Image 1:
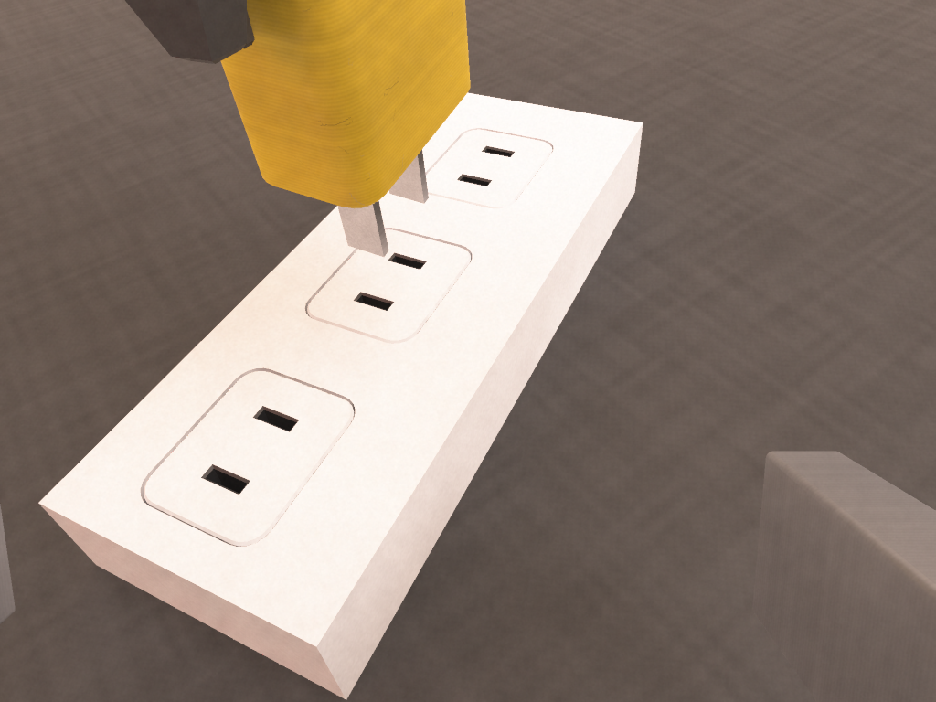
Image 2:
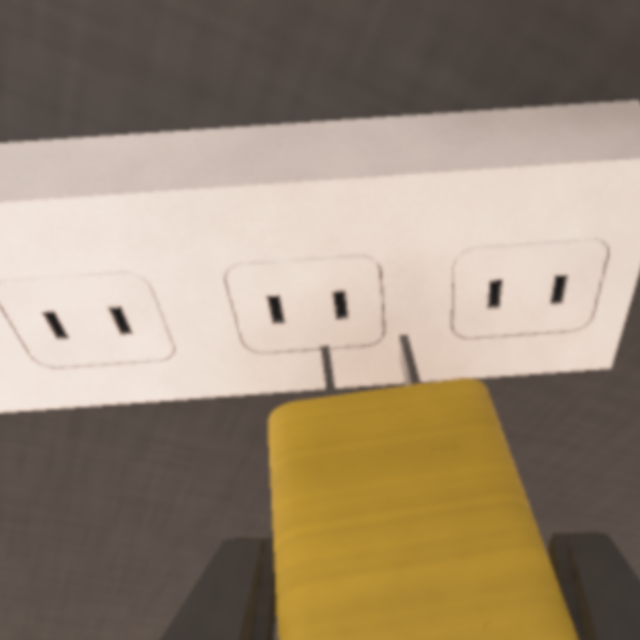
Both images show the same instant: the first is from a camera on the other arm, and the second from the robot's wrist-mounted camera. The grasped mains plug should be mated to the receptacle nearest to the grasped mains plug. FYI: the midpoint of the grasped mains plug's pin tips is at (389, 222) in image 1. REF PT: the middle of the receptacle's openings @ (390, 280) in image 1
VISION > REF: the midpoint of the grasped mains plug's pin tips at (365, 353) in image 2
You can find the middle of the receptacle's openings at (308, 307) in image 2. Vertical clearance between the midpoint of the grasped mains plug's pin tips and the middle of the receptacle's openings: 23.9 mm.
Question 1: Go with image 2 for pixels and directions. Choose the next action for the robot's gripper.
Tilt the grasped mains plug's back end 5° left and 4° to the far side, pivoting on its tip. Shift the grasped mains plug 10.0 mm left and 11.3 mm to the far side. Then guide it straight in.

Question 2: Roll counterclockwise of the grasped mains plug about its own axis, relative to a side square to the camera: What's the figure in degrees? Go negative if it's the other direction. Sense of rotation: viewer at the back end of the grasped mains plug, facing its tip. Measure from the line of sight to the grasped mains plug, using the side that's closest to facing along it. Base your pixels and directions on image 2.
-4
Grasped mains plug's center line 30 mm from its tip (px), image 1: (354, 39)
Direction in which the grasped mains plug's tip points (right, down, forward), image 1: [0.06, 0.60, 0.80]
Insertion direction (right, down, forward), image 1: [0.07, 0.69, 0.72]
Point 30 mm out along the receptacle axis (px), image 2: (305, 426)
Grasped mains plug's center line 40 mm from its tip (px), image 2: (407, 566)
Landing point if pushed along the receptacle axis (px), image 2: (360, 261)
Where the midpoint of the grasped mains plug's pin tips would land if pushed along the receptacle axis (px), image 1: (409, 332)

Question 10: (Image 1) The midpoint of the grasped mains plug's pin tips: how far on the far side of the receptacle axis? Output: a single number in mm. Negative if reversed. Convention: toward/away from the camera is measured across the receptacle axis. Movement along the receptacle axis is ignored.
-15.0

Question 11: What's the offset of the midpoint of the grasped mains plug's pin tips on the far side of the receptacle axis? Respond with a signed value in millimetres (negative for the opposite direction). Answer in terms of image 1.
-15.0
